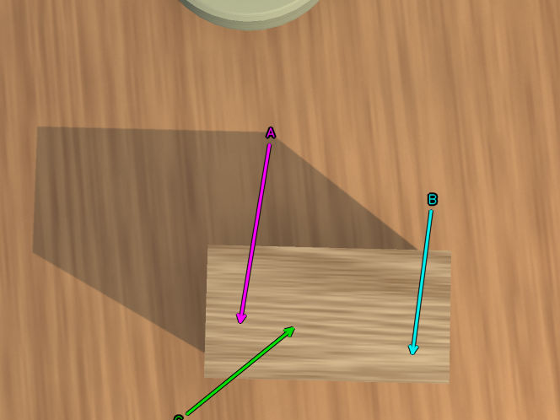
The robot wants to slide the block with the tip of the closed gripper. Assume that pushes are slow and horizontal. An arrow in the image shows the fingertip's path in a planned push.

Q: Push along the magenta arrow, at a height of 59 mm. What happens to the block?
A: It slides, and turns counterclockwise by about 40° (seen from above).

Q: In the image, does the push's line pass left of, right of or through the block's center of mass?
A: Left of it

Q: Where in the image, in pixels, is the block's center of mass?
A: [323, 310]

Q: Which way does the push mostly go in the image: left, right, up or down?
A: down
